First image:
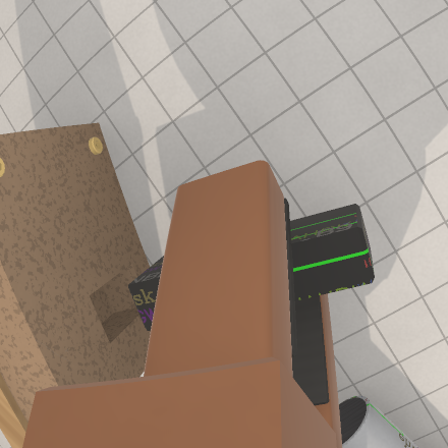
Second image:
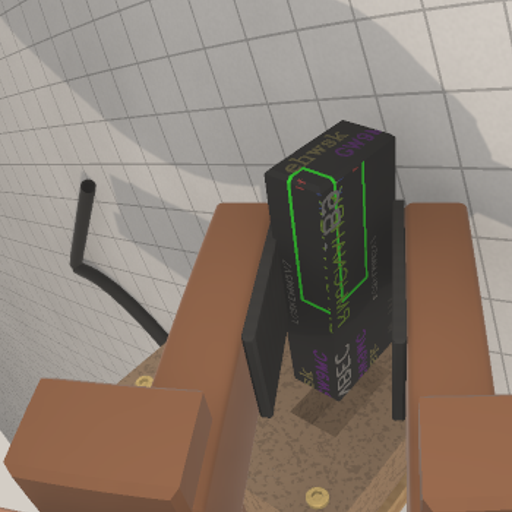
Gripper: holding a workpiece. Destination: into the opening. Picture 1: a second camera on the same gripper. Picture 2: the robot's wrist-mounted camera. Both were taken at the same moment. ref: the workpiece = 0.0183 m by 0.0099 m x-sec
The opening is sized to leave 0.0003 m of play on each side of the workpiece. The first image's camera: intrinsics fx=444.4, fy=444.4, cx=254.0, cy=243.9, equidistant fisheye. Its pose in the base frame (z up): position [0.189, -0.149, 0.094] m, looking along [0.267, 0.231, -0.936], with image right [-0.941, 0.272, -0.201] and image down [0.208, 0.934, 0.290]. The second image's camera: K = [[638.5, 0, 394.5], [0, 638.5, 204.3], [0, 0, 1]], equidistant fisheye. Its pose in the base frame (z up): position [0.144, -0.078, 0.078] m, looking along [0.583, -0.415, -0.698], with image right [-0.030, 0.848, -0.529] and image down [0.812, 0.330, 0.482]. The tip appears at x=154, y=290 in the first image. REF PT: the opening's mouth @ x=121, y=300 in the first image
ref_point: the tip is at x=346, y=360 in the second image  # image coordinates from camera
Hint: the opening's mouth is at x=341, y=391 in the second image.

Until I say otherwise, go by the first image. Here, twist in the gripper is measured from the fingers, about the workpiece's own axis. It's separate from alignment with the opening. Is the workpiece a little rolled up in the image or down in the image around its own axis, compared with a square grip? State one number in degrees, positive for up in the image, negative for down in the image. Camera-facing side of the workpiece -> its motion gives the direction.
+32

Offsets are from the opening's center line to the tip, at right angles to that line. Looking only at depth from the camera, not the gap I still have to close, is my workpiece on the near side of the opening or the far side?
It's on the far side.

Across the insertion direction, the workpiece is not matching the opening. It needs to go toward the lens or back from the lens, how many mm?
Toward the lens, 2.1 mm.
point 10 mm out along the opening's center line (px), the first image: x=161, y=291
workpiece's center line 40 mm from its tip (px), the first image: x=343, y=244
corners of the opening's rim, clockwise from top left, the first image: x=89, y=295, x=132, y=263, x=148, y=305, x=110, y=343
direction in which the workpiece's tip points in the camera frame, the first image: [-0.93, 0.24, 0.28]
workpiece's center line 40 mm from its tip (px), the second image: x=333, y=176
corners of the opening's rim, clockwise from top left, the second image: x=347, y=350, x=391, y=371, x=335, y=437, x=289, y=411
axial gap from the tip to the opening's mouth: 7.2 mm
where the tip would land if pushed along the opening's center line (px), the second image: x=348, y=384
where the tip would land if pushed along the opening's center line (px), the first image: x=126, y=297
